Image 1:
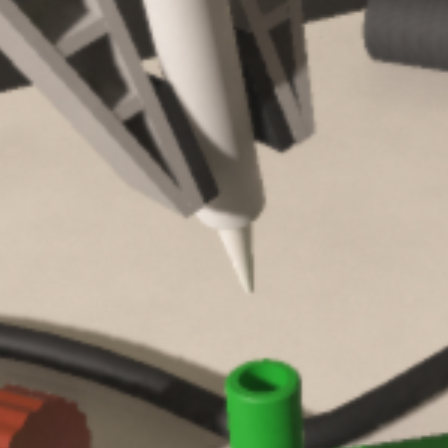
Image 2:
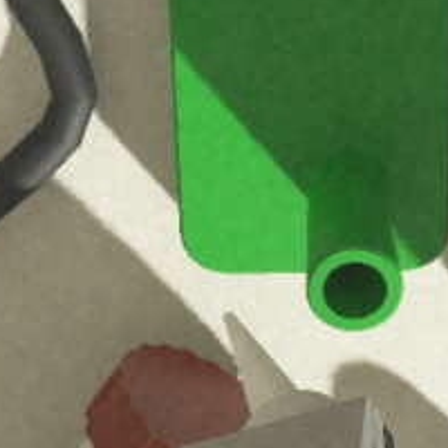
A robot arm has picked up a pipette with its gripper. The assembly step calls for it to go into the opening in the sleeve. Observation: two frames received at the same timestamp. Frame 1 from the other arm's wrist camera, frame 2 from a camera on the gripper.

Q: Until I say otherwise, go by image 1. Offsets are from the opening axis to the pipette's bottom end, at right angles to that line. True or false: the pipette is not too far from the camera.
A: False
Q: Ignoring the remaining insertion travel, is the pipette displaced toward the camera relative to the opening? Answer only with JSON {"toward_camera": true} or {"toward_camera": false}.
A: {"toward_camera": false}
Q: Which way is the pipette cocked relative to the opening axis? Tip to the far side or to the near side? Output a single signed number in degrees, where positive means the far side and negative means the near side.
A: 21
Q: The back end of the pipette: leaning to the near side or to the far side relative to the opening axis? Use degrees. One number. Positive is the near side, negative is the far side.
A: 21
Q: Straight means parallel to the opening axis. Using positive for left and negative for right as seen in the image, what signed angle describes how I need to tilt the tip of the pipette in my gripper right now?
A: 5°
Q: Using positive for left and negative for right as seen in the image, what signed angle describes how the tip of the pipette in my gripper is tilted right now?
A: -5°
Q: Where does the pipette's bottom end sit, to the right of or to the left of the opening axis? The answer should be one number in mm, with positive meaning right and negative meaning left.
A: -1.0
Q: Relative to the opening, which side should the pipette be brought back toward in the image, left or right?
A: Right
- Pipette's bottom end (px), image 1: [249, 290]
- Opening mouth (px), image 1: [262, 378]
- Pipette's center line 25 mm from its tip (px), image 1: [222, 168]
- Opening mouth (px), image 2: [354, 290]
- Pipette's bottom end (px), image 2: [228, 316]
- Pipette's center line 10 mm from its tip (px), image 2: [260, 375]
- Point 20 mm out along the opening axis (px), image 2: [360, 391]
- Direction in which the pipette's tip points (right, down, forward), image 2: [-0.33, -0.26, 0.91]
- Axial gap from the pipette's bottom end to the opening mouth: 6.2 mm
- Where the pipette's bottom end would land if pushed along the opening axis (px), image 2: [232, 288]
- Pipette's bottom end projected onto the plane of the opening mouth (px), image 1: [252, 329]
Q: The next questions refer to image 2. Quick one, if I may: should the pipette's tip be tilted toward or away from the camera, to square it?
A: Away
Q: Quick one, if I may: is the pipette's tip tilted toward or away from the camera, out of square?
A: Toward
